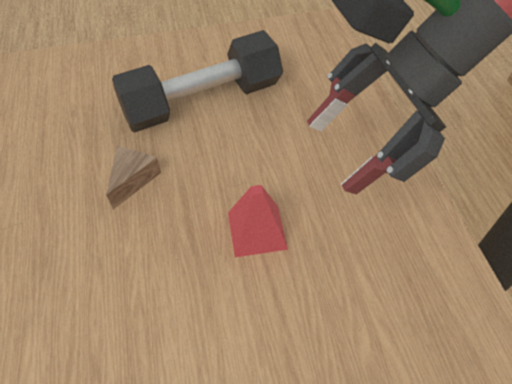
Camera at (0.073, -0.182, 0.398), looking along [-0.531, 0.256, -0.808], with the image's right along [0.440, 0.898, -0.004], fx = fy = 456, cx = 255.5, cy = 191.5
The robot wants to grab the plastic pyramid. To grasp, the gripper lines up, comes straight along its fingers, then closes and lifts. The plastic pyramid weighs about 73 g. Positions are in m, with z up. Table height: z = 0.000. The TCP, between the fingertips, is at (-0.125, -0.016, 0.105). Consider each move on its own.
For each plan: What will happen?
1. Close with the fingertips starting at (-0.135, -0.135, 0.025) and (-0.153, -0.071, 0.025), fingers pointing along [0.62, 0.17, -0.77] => A finger hits the plastic pyramid on the way in.
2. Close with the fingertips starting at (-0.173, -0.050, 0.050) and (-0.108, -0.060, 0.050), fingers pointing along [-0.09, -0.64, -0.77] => The fingers miss it, and close on air.
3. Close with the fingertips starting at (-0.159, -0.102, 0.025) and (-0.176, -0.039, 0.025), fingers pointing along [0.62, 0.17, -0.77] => It slips out as the fingers close.
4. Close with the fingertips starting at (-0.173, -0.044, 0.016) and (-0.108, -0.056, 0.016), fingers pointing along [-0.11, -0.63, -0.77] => It slips out as the fingers close.
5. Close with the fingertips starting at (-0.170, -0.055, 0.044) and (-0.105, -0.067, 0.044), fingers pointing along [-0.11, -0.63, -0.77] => A finger catches its edge, and pushes it aside.
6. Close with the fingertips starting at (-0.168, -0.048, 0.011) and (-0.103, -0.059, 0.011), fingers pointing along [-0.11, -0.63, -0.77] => It slips out as the fingers close.
